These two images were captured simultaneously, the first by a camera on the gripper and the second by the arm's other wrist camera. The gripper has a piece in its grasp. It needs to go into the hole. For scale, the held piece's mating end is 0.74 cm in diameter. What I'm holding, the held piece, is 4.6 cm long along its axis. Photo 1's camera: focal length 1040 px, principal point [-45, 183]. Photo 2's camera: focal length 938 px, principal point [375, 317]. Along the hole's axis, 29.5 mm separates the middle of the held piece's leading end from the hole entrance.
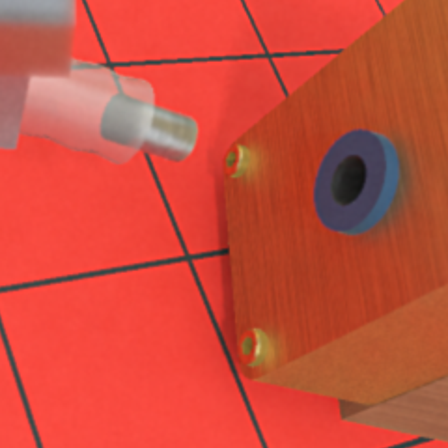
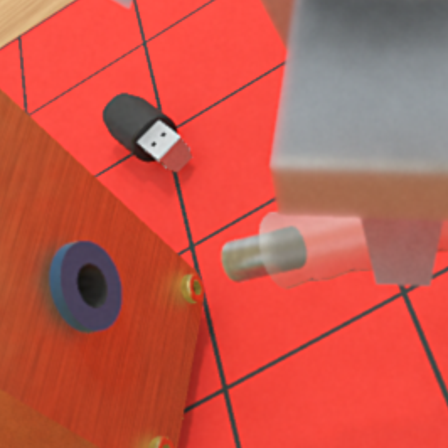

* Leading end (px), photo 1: [183, 139]
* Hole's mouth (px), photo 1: [348, 180]
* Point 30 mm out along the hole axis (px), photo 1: [187, 134]
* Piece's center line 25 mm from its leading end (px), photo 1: [41, 93]
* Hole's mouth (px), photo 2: [92, 285]
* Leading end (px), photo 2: [233, 262]
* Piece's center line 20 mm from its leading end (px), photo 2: [332, 238]
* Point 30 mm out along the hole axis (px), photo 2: [230, 255]
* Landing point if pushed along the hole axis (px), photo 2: [98, 291]
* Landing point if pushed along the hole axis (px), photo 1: [340, 184]
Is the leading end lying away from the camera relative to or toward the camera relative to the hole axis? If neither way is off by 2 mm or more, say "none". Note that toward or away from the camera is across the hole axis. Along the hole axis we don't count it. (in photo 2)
none
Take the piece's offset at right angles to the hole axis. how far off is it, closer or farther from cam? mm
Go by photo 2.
farther, 1.3 mm
